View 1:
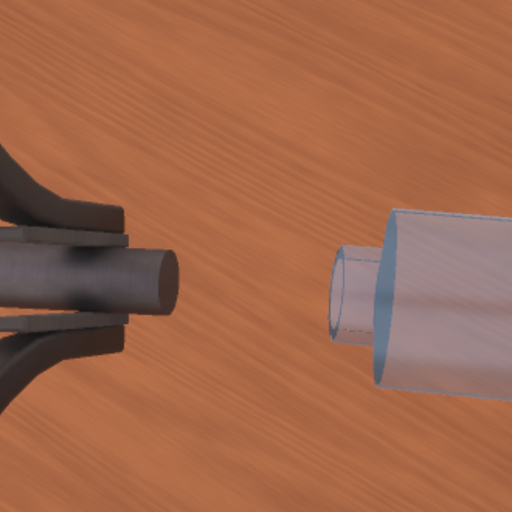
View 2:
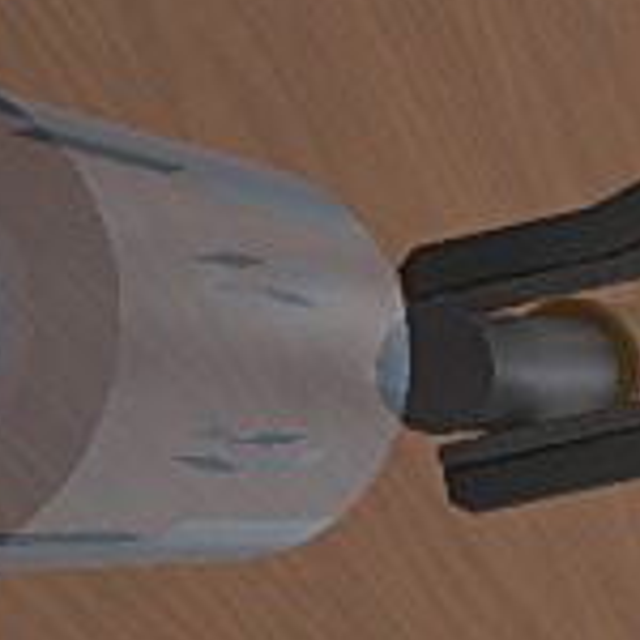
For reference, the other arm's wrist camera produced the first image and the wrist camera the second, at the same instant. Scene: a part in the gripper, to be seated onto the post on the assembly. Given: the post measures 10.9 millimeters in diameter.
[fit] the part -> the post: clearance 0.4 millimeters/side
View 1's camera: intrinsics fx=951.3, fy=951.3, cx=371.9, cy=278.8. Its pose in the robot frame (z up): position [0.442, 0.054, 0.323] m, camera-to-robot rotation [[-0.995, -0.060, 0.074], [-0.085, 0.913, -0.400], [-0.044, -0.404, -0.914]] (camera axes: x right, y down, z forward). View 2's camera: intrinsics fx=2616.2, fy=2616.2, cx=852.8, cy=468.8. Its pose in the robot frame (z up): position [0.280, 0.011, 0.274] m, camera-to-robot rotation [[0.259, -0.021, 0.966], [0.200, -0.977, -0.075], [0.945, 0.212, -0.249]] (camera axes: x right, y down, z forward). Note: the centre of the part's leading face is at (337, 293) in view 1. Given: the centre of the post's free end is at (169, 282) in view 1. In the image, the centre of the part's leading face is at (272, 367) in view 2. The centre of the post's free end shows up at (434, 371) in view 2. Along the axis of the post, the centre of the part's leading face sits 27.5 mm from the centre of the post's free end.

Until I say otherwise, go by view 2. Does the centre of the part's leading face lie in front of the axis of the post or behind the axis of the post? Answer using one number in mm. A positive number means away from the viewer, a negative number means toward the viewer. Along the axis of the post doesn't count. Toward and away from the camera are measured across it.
+1.8
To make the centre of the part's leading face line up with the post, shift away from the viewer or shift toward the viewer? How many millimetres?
Toward, 1.8 mm
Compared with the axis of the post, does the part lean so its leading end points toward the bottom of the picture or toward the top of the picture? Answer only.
Down
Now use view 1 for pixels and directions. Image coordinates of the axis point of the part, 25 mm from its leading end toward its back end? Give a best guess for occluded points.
(491, 307)
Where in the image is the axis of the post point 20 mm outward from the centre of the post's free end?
(289, 288)
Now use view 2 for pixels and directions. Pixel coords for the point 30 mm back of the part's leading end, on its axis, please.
(64, 343)
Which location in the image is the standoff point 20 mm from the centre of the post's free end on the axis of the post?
(336, 369)
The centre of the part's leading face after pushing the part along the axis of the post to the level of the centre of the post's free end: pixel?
(414, 371)
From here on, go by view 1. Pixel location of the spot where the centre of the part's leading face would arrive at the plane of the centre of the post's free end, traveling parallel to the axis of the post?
(172, 285)
